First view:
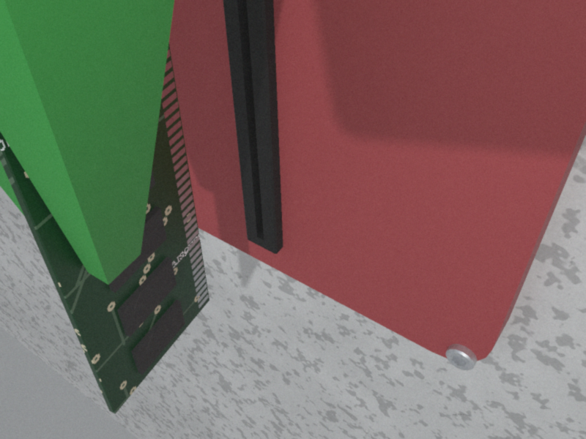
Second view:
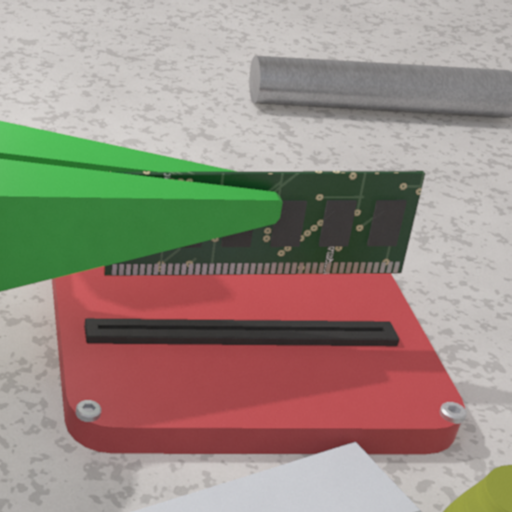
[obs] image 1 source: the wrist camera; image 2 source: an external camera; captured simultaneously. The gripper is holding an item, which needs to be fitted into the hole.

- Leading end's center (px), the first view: (184, 157)
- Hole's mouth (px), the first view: (249, 97)
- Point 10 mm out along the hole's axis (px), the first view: (218, 125)
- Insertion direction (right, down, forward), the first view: [0.56, -0.63, 0.54]
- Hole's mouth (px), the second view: (242, 328)
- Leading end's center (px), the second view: (253, 273)
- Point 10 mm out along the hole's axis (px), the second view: (247, 301)
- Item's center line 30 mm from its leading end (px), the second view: (267, 180)
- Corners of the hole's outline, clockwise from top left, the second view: (103, 324), (377, 327), (379, 331), (103, 328)
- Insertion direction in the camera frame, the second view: [-0.04, 0.82, 0.57]
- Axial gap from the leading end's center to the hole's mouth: 20.0 mm
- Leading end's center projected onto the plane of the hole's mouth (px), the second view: (242, 328)
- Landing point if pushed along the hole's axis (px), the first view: (249, 97)
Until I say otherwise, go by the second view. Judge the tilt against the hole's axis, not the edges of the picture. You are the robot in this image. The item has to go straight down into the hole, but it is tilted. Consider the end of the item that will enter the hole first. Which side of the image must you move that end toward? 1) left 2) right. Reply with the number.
1
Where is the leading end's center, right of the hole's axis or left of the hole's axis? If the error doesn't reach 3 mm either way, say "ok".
ok
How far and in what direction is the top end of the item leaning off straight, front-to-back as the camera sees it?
2° away from the camera
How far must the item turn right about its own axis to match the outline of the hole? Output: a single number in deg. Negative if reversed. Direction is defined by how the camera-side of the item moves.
0
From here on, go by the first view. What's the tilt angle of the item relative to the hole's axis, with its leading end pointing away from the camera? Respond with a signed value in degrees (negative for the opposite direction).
3
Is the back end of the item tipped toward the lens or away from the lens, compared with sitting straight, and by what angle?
Toward the lens, 3°
